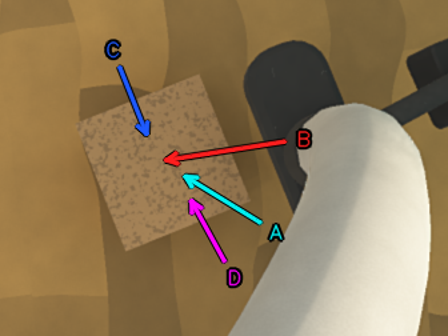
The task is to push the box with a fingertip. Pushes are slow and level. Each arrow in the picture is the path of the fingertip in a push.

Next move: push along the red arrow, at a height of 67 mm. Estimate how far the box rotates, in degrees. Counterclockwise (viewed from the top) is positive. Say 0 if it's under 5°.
0
